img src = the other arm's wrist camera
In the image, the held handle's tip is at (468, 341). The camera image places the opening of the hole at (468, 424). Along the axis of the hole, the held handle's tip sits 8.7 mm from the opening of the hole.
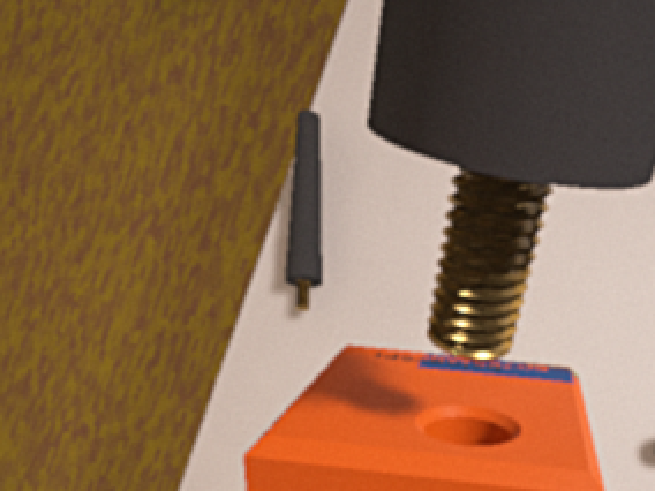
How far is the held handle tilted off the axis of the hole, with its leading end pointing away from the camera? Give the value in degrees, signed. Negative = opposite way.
9

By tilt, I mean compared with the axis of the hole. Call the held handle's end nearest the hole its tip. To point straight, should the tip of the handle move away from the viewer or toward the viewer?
toward

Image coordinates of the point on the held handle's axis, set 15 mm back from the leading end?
(507, 158)

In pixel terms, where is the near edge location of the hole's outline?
(466, 441)

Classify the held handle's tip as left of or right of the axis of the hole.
left

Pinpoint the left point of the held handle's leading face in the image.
(426, 333)

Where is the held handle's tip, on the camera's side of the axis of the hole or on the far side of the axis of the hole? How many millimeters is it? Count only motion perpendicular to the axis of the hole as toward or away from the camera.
2.1 mm to the camera's side

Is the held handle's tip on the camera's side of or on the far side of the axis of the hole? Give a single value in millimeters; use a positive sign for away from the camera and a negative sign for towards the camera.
-2.1

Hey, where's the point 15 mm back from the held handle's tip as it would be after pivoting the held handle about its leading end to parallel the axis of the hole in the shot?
(486, 152)

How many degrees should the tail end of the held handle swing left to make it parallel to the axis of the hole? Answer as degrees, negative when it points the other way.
6

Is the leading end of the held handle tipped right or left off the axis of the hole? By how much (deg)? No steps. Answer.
6° left

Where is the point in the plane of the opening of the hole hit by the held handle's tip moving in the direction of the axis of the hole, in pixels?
(460, 431)
